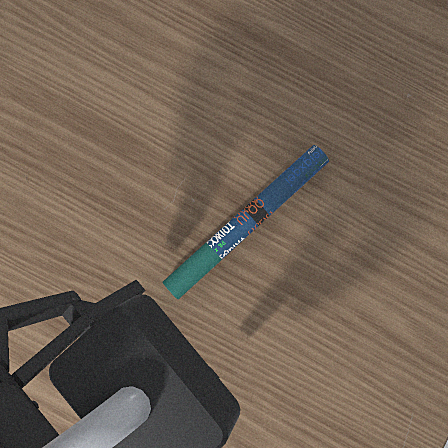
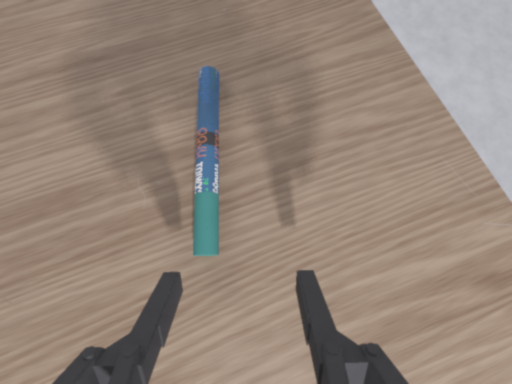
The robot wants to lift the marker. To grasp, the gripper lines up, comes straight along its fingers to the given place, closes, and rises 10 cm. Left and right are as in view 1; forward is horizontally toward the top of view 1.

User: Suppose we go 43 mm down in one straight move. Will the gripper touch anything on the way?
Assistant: Yes.
